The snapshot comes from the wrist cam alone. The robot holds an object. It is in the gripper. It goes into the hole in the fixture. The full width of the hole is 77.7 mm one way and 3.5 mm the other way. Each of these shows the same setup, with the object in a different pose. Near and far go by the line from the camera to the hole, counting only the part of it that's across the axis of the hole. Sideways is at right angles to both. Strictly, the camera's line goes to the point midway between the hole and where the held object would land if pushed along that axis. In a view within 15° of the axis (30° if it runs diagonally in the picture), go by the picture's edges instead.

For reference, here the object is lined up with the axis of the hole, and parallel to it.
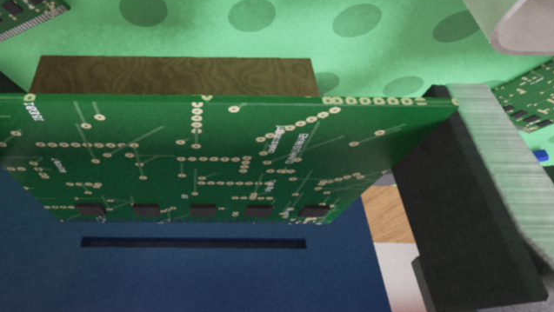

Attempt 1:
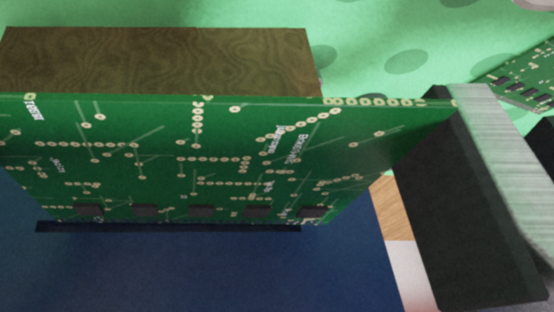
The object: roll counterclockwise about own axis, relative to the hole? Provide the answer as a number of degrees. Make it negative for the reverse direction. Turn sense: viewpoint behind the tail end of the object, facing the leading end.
-1

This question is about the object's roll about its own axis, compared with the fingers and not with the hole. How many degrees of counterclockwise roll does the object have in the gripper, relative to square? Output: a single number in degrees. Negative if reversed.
0

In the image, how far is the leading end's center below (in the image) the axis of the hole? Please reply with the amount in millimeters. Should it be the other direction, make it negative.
0

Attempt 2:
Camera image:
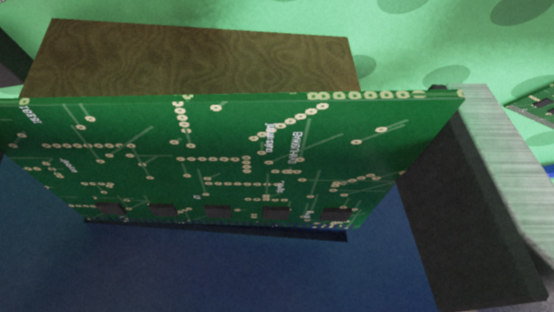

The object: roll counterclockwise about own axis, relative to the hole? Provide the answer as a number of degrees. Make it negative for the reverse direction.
0

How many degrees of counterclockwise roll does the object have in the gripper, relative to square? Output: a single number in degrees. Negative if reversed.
-4

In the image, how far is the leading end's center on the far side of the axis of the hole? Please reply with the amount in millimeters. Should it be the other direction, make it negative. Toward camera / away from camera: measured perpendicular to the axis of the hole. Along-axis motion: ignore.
0

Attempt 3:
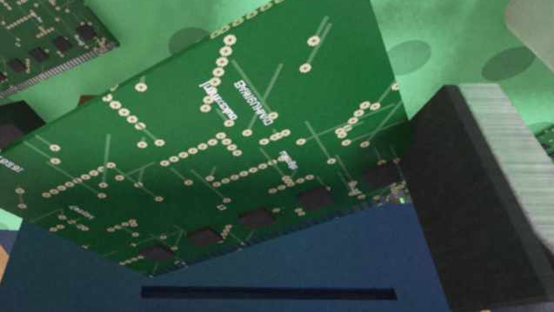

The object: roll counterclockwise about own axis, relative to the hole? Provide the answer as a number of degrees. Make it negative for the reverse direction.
5

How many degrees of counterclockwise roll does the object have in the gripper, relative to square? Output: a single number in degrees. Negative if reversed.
5

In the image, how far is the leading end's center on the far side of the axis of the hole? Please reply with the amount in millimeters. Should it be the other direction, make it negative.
2

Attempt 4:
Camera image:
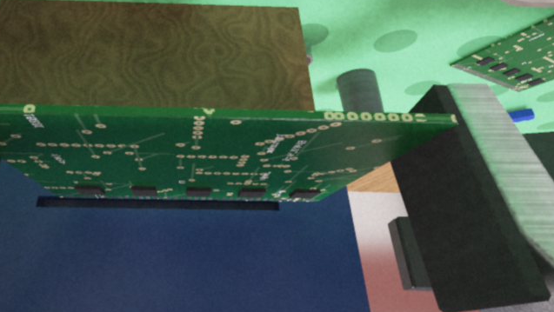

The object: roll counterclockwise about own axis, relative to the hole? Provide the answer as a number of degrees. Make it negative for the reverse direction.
0

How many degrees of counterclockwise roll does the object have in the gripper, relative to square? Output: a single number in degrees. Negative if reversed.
0

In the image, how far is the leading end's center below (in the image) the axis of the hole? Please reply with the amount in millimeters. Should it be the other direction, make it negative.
0
